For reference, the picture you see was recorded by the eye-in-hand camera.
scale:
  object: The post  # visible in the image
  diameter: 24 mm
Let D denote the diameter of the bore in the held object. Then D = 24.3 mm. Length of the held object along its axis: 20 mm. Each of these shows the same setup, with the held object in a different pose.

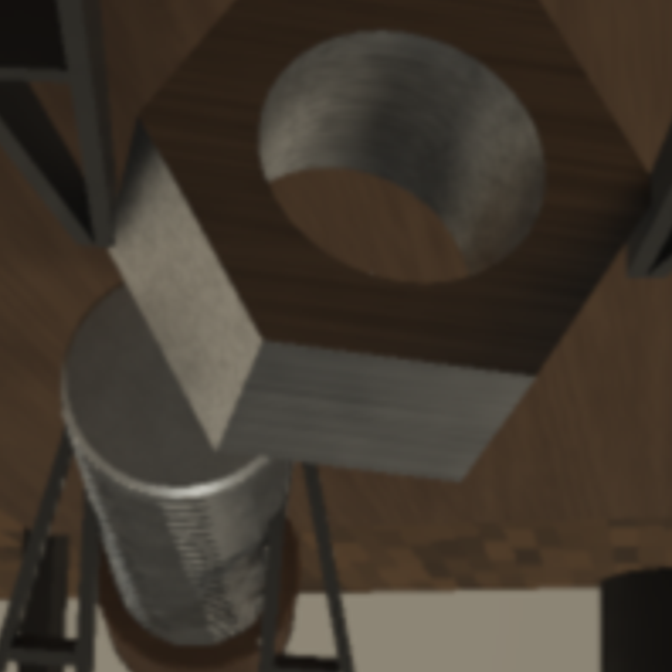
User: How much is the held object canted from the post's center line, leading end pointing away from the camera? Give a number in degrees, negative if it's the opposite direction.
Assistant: -11
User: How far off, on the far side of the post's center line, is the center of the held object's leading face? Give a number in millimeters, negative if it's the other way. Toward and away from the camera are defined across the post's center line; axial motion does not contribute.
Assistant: +8
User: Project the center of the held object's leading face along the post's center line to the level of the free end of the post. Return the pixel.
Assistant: (339,308)

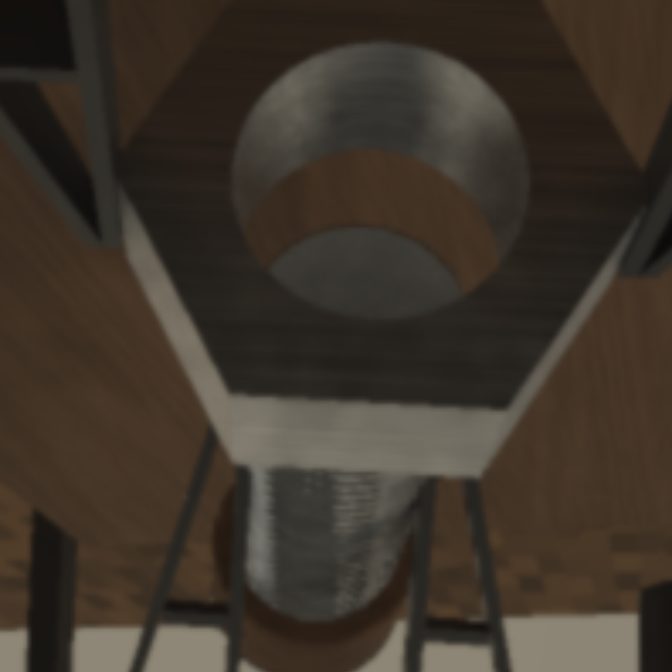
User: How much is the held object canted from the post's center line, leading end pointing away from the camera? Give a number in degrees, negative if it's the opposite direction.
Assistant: 0
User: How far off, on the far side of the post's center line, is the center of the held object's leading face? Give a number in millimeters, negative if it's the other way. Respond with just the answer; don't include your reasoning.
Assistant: +2
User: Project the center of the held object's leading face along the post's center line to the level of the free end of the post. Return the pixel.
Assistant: (359,309)

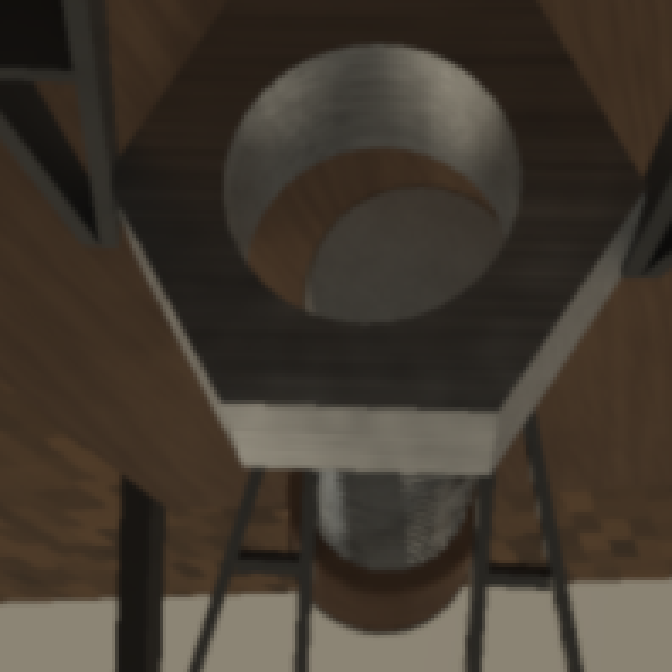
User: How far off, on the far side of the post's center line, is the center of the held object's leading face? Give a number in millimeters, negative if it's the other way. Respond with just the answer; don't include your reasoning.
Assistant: -5
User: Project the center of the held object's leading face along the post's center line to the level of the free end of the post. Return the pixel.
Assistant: (371,333)
